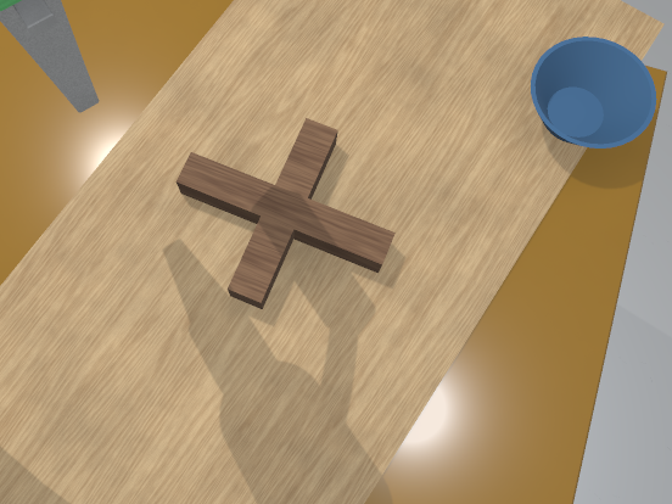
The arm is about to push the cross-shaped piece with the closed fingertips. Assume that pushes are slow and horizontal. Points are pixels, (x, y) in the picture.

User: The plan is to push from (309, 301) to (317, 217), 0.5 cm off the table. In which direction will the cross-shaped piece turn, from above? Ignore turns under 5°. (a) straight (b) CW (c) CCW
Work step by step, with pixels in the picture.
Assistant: In the picture, it goes mostly up.
The center of mass is at (284, 212).
The push's line passes right of the center of mass.
Pushing up, right of the center of mass, turns it counterclockwise.
Answer: c
